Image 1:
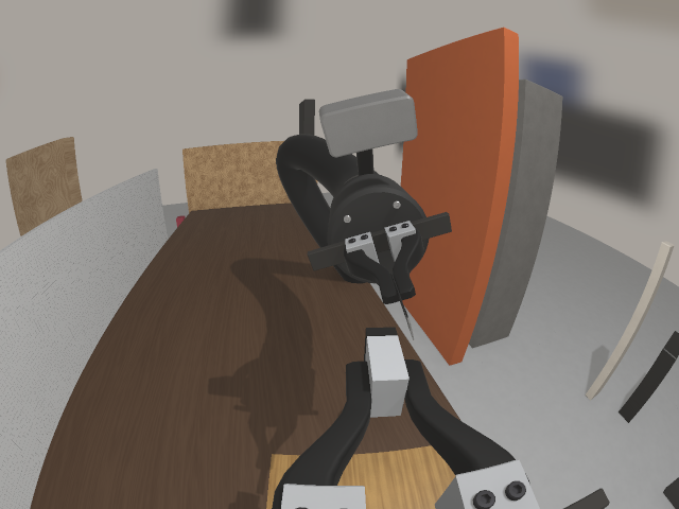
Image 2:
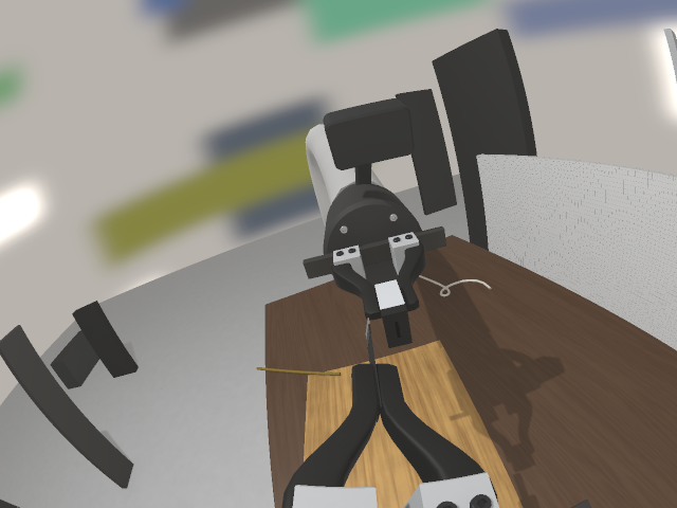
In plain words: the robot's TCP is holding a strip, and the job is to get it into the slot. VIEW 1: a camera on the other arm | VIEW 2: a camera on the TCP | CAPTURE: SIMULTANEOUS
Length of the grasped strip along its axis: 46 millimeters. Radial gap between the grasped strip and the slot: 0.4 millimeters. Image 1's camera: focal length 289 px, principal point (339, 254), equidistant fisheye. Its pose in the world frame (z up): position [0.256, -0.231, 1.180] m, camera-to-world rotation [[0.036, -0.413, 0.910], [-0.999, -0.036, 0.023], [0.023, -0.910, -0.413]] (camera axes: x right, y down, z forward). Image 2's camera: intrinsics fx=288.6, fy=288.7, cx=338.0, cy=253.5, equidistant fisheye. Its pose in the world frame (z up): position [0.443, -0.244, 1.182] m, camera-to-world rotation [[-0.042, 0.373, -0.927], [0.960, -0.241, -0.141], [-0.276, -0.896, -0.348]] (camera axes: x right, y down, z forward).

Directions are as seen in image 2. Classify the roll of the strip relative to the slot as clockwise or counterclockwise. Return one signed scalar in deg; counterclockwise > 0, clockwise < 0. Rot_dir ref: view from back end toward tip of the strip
-17
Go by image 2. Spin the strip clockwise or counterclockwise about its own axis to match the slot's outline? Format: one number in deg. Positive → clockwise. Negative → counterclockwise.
-17
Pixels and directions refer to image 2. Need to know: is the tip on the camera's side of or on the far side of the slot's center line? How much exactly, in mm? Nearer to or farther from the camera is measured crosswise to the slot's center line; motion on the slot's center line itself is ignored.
7 mm to the camera's side
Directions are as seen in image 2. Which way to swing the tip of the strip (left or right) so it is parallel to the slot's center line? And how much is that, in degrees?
0 degrees
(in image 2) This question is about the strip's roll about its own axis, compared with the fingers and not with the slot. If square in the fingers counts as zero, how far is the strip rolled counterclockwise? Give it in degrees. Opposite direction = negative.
0
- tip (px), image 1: (411, 331)
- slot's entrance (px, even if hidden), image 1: (378, 347)
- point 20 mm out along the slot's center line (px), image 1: (373, 318)
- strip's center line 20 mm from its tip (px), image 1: (402, 305)
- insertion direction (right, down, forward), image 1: [0.00, 0.37, -0.93]
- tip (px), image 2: (367, 326)
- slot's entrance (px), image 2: (397, 330)
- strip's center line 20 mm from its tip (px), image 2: (371, 358)
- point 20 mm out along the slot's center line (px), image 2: (406, 362)
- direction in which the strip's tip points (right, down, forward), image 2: [0.00, -0.40, 0.91]
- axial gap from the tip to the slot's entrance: 0 mm
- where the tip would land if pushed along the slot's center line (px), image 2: (367, 325)
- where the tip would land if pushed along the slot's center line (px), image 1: (412, 332)
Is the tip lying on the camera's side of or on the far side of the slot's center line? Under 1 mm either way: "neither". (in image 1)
camera's side
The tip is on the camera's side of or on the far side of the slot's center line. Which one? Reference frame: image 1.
camera's side
